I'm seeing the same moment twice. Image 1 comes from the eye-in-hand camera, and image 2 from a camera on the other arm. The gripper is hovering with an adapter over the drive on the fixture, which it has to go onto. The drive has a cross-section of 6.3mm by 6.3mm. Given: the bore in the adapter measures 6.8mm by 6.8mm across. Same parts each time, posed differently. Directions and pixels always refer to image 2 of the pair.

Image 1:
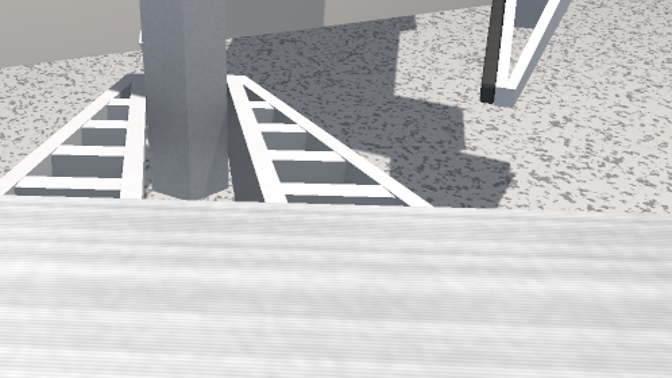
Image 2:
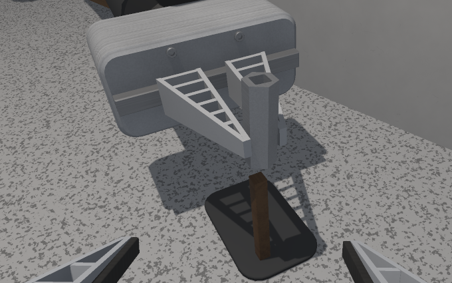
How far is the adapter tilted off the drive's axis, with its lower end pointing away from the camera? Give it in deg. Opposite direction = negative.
-2
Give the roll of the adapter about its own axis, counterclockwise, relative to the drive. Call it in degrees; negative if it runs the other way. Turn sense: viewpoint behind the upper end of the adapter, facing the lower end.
-1
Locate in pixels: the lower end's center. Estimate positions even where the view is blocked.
[260, 160]
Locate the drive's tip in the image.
[257, 177]

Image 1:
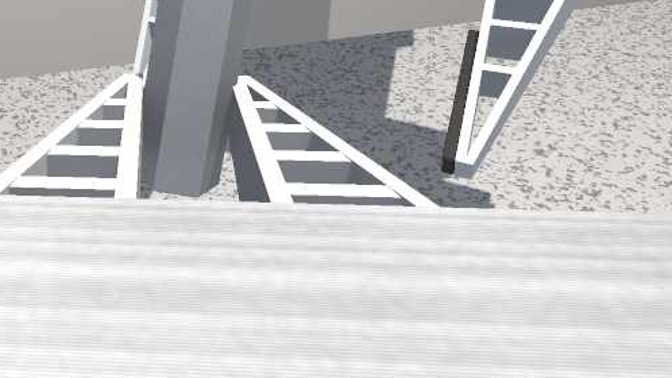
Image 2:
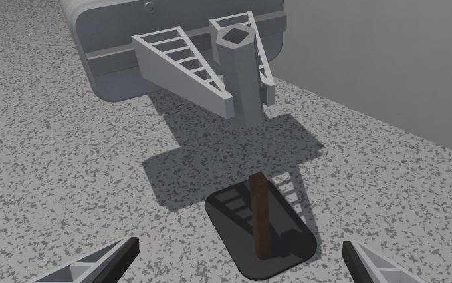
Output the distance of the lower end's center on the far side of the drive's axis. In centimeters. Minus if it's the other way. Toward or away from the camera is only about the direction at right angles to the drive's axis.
+0.50
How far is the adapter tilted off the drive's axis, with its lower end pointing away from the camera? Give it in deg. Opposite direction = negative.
+13
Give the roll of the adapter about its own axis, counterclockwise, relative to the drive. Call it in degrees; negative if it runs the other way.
+28
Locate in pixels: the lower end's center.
[248, 116]
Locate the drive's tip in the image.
[257, 177]

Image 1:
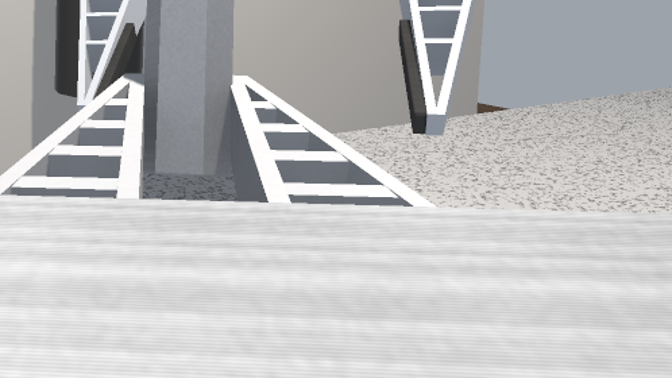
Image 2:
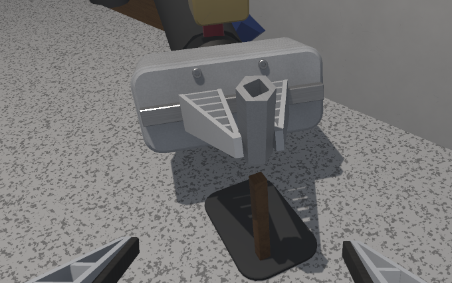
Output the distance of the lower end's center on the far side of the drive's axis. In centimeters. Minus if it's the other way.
+0.12
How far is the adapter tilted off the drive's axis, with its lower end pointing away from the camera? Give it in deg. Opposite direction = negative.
+15
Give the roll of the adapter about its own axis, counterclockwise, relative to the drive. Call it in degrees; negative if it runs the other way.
+5
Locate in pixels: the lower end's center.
[256, 153]
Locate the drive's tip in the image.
[257, 177]

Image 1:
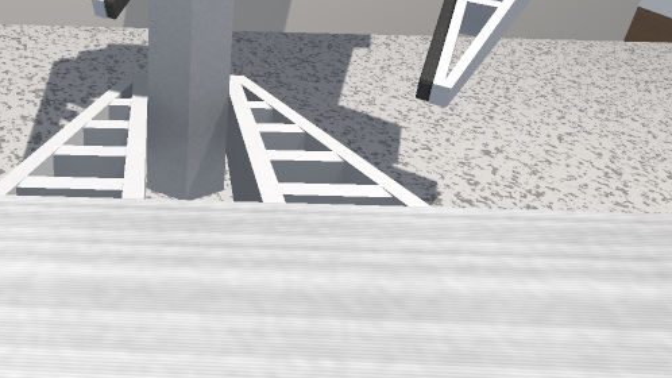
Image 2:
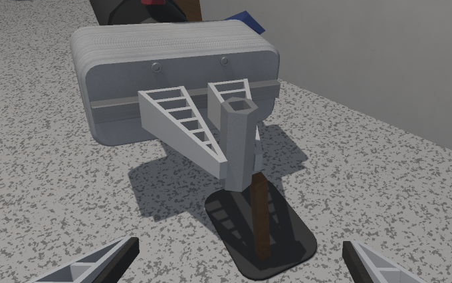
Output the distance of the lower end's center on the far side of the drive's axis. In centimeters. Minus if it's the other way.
-0.39
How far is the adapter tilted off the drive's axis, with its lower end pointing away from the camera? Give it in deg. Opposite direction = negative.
-3
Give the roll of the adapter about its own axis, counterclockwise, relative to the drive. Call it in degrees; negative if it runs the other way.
-1
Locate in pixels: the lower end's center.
[235, 182]
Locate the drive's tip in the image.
[257, 177]
